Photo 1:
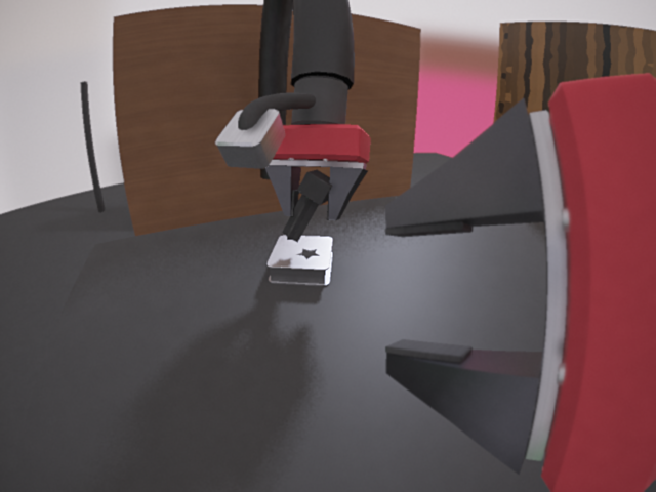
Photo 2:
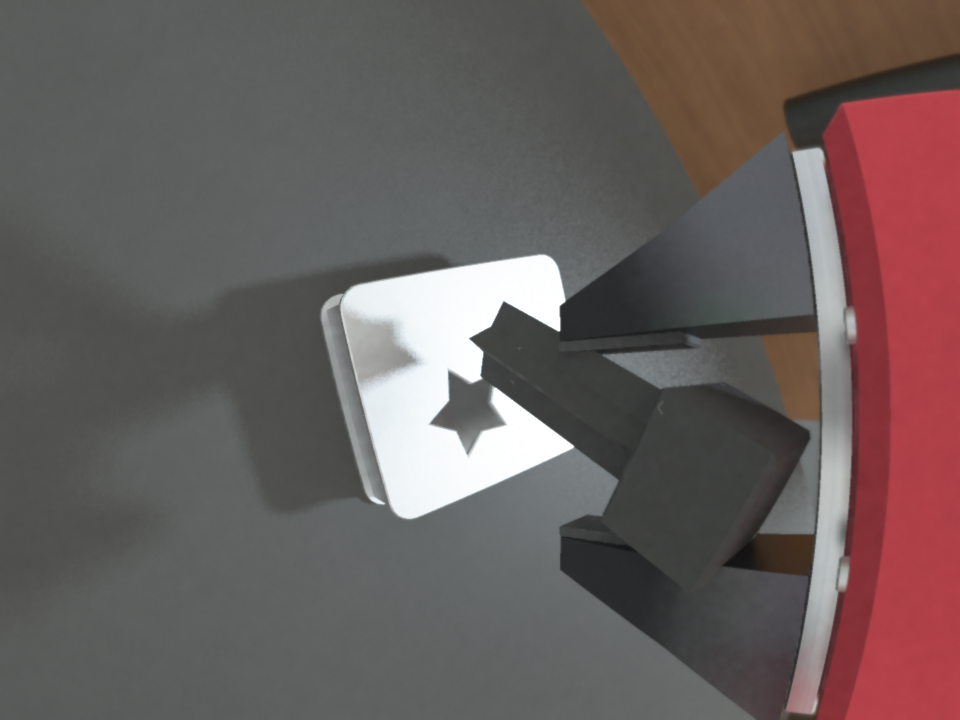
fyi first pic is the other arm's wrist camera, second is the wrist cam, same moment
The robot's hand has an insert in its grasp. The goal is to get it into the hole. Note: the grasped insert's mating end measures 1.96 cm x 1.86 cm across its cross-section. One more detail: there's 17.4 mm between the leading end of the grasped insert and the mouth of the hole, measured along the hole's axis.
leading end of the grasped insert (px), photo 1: [291, 236]
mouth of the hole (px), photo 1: [308, 253]
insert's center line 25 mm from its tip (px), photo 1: [301, 216]
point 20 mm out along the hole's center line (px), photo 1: [308, 235]
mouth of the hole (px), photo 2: [470, 409]
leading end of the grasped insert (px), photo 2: [501, 339]
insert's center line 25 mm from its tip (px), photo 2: [575, 387]
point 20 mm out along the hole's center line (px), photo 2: [515, 414]
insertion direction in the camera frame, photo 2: [-0.54, 0.02, 0.84]
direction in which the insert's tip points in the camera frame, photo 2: [-0.59, -0.43, 0.68]
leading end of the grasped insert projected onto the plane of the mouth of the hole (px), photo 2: [463, 343]
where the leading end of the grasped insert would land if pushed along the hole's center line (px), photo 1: [291, 251]

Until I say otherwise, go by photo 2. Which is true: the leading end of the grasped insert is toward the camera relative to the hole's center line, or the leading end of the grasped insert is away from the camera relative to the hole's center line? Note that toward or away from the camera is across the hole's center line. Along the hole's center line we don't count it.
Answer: toward

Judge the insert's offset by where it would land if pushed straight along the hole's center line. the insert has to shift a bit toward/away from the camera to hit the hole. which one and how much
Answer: away, 2.2 mm

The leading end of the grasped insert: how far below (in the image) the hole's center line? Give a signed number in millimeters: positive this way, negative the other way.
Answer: -17.9

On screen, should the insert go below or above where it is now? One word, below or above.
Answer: below

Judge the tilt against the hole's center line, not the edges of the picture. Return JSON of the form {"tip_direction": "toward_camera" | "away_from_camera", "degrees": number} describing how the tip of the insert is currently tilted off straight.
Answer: {"tip_direction": "toward_camera", "degrees": 8.3}

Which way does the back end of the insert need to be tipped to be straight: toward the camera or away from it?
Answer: The back end needs to be tipped toward the camera.

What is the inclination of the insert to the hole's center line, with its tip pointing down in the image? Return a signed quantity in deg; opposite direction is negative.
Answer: -26.3

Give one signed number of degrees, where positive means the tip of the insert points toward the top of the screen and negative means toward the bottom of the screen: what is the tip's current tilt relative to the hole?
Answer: 26.3

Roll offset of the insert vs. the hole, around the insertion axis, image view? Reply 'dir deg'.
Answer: cw 15.3

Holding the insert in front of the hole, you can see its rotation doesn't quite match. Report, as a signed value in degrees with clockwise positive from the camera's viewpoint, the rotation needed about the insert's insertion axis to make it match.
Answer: -15.3 degrees

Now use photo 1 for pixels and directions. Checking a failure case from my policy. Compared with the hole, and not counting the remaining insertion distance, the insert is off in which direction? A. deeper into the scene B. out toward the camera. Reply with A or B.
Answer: A

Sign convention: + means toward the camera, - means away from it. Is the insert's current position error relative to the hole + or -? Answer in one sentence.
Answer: The error is -.
